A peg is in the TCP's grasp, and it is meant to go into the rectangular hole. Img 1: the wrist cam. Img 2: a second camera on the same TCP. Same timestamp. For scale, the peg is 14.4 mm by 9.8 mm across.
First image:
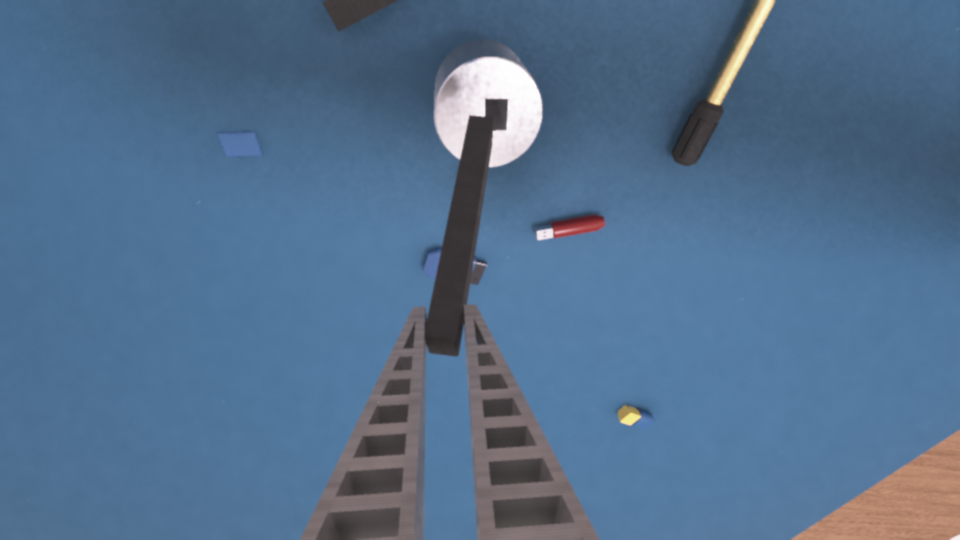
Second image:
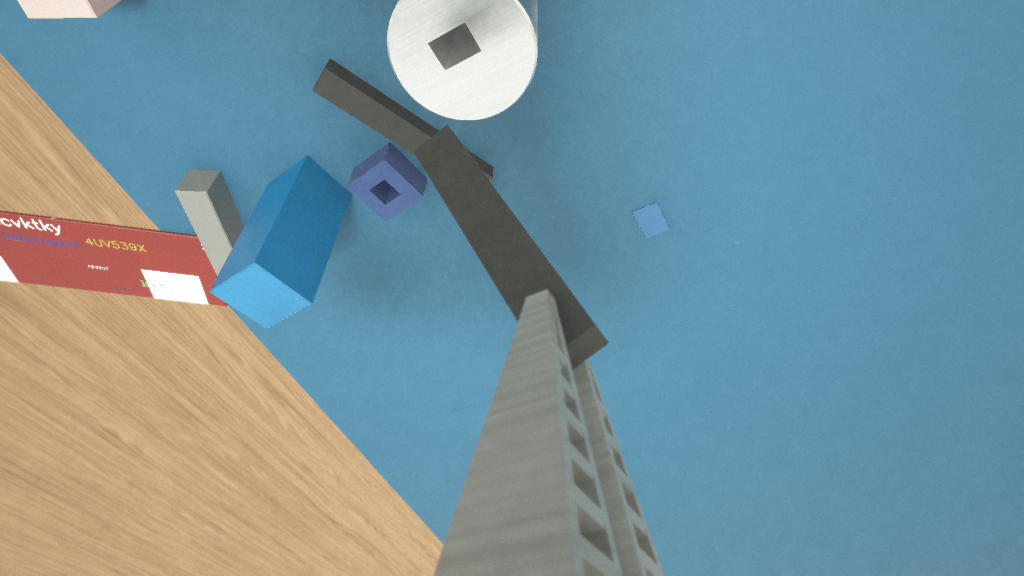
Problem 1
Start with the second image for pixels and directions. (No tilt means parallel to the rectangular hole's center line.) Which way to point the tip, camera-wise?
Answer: Toward the camera.
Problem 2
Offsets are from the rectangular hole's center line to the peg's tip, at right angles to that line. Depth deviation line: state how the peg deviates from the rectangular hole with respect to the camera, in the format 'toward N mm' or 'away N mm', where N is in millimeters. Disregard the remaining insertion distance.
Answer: away 14.0 mm
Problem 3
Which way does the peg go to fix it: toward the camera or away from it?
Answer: Toward the camera, 14.0 mm.
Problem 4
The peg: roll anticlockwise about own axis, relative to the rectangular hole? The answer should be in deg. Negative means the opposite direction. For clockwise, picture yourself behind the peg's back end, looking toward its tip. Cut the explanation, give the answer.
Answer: 0
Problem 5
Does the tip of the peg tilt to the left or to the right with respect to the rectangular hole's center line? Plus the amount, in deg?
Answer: left, 25°
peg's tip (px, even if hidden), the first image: x=481, y=129
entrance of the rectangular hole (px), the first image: x=496, y=115
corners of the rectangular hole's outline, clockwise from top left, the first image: x=485, y=98, x=508, y=98, x=506, y=130, x=484, y=130
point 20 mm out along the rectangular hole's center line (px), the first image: x=500, y=128
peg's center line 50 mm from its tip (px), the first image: x=463, y=226
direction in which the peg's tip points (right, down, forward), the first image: [0.13, -0.86, 0.49]
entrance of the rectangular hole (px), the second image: x=454, y=47
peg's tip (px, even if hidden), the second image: x=437, y=147
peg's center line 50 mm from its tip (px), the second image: x=496, y=234
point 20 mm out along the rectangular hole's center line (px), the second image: x=448, y=71
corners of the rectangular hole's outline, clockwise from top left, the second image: x=427, y=43, x=464, y=22, x=481, y=51, x=445, y=70
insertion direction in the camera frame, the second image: [0.03, -0.72, 0.69]
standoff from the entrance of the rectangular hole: 45.6 mm
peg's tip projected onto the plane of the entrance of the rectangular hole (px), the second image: x=452, y=82
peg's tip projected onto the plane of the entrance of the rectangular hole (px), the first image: x=474, y=98
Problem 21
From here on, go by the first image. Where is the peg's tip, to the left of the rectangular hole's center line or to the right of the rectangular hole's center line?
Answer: left
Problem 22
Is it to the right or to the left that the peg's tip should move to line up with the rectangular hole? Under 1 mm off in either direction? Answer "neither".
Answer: right
